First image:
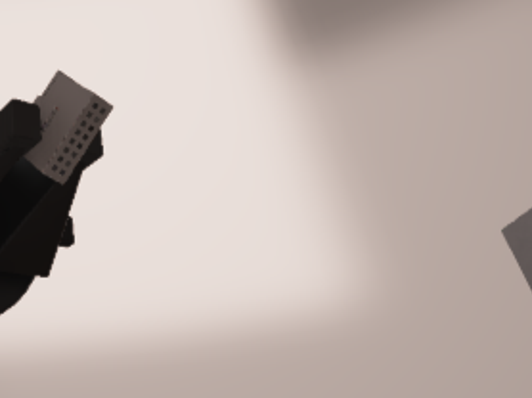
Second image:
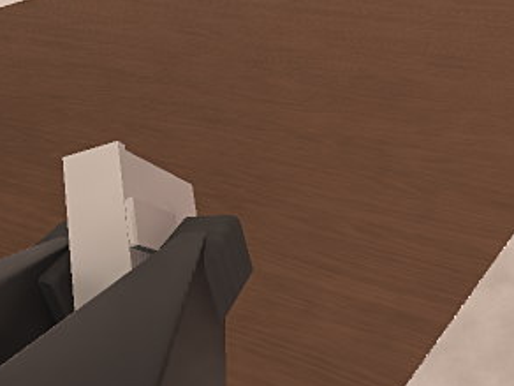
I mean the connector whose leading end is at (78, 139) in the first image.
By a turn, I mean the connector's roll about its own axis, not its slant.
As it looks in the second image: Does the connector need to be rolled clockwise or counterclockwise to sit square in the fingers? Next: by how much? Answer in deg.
clockwise, 16 deg
